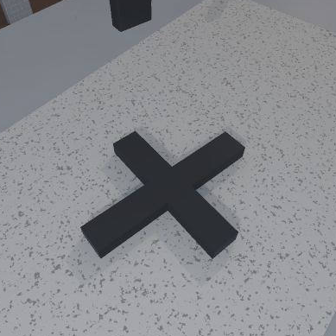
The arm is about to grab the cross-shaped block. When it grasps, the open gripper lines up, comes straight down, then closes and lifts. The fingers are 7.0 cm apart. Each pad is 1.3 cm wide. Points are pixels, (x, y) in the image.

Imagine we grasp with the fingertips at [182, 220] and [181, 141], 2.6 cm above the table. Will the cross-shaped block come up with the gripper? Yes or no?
No
